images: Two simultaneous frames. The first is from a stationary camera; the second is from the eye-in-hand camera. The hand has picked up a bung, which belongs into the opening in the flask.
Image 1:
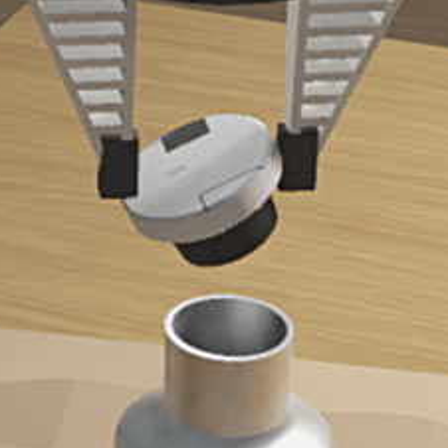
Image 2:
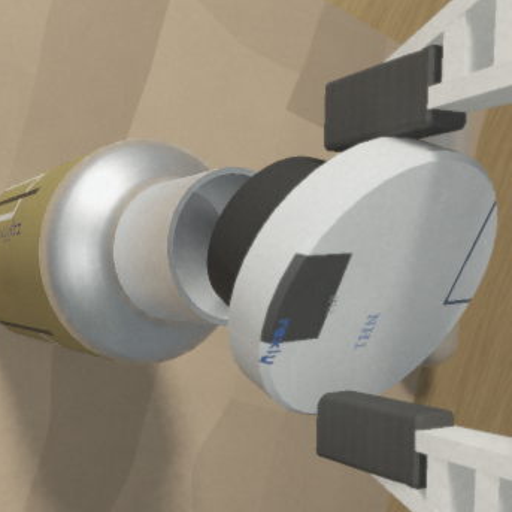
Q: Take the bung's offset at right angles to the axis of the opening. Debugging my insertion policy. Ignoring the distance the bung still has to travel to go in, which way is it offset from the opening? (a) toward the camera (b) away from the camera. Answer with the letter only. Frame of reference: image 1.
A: b
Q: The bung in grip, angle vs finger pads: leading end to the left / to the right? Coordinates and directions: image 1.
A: Right
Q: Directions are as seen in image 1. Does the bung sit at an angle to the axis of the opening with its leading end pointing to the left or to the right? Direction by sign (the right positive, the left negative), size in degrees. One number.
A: 24.4
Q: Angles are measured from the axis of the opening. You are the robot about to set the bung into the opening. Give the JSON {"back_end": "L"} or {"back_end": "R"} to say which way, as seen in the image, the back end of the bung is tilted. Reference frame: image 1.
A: {"back_end": "L"}
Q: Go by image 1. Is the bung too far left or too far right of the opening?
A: left
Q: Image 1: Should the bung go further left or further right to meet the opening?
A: right
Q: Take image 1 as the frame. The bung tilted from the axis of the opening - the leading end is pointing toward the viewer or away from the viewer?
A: Away
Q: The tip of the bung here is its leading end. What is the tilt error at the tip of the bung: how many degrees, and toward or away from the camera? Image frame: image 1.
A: 10.3° away from the camera
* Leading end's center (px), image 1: [228, 231]
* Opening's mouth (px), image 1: [229, 326]
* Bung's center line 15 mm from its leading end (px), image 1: [207, 190]
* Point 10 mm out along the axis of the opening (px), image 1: [230, 295]
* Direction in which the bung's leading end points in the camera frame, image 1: [0.45, 0.79, 0.42]
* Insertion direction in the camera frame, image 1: [0.01, 0.93, 0.37]
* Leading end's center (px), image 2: [275, 236]
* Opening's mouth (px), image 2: [235, 247]
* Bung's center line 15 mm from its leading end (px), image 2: [338, 272]
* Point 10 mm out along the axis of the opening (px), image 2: [267, 245]
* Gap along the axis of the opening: 24.2 mm
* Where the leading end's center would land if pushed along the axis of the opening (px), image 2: [196, 243]
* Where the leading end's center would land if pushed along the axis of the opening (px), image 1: [225, 307]
